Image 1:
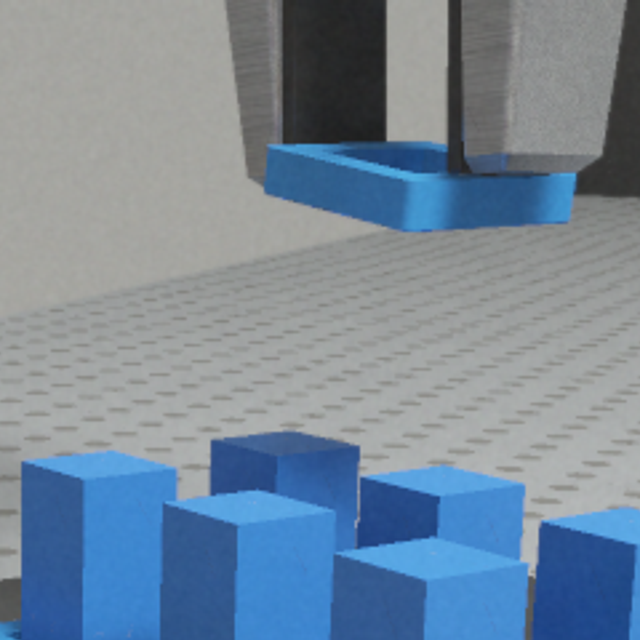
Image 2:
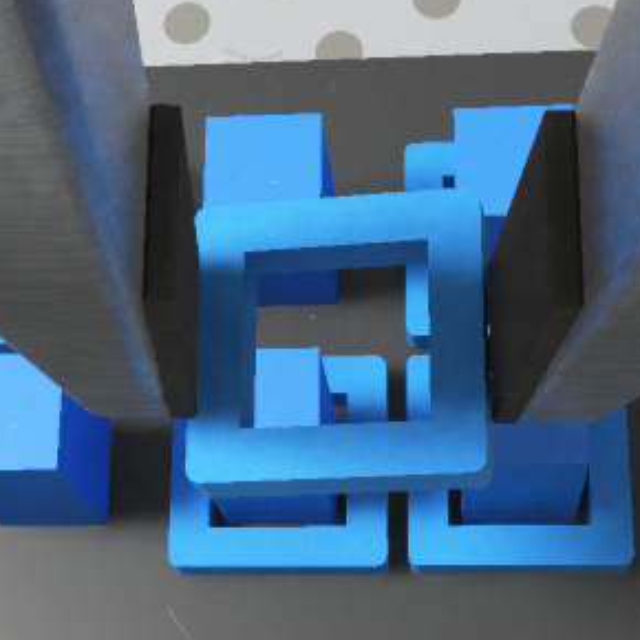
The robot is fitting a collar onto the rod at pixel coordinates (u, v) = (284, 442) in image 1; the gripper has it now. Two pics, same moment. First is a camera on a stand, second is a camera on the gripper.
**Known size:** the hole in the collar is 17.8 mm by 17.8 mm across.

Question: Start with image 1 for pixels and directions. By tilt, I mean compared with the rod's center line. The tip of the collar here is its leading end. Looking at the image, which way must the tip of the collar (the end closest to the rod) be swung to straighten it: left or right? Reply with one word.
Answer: right
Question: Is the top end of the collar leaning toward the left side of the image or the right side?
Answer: Right side
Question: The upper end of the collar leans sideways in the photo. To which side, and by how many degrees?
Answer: Right, 3.8°
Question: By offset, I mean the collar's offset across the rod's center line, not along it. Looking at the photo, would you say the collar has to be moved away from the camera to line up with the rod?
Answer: Yes
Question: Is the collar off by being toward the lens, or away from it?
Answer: Toward the lens, 10.7 mm.
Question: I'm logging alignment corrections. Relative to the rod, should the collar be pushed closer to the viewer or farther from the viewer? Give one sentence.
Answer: It should be pushed farther from the viewer.
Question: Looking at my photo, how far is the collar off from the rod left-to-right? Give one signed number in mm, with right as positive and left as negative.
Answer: +15.5 mm
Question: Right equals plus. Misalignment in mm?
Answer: 15.5 mm
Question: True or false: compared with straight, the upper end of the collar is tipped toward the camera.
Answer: True
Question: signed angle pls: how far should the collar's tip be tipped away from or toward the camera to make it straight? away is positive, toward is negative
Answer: -4.9°
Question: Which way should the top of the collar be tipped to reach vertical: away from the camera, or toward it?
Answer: away
